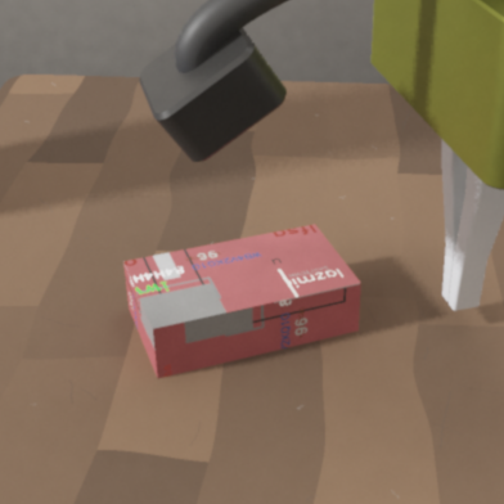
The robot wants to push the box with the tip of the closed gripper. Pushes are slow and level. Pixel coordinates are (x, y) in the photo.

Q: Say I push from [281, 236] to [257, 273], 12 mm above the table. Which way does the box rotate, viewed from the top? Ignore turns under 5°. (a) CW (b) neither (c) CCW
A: a
